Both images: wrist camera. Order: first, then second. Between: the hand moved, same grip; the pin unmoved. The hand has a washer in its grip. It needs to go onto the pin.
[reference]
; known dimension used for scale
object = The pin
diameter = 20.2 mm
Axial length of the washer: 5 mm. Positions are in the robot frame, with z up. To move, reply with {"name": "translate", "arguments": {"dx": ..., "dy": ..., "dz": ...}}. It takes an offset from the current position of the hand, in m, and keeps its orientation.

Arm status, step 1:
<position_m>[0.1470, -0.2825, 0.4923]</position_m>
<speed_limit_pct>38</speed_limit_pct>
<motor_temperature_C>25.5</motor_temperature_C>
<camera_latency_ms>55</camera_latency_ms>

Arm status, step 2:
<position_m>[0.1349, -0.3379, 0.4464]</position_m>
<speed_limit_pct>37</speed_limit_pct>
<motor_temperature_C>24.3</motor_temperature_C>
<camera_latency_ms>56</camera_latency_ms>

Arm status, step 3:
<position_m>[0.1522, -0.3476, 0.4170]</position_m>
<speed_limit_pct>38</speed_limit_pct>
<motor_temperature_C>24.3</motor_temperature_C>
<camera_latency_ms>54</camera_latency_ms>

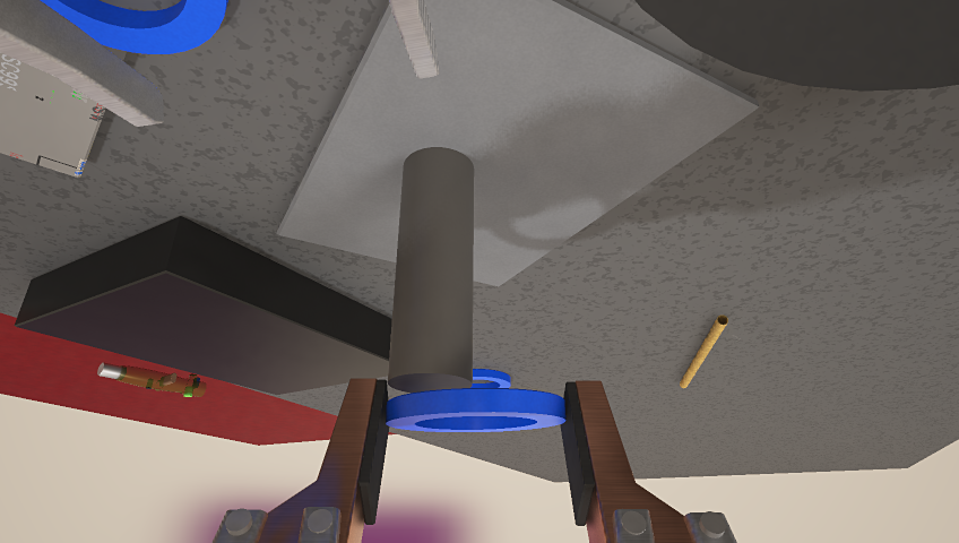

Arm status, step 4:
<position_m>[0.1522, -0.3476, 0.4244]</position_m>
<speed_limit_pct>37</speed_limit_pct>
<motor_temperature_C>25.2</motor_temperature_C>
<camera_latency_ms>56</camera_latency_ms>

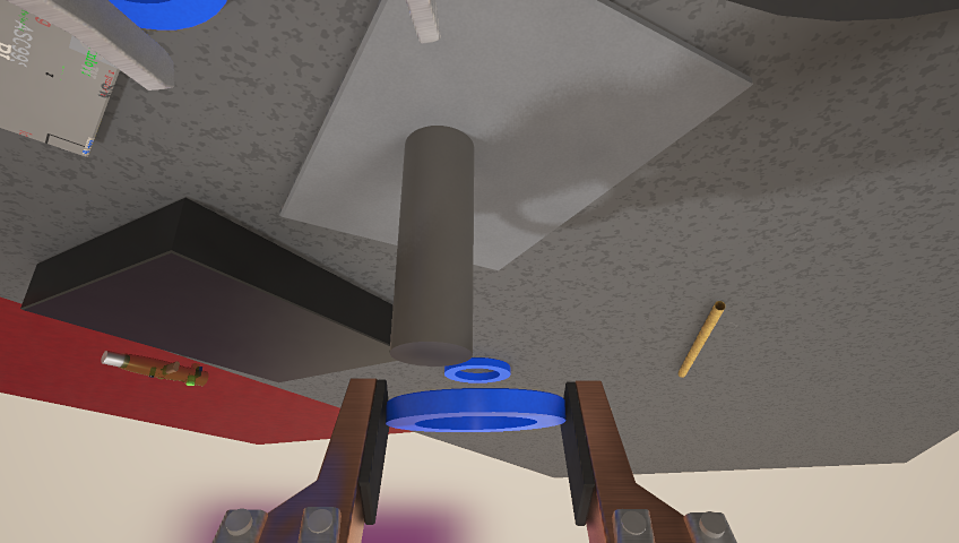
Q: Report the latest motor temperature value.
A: 25.2 C

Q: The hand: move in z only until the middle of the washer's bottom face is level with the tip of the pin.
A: {"name": "translate", "arguments": {"dx": 0.0000, "dy": 0.0000, "dz": -0.0098}}
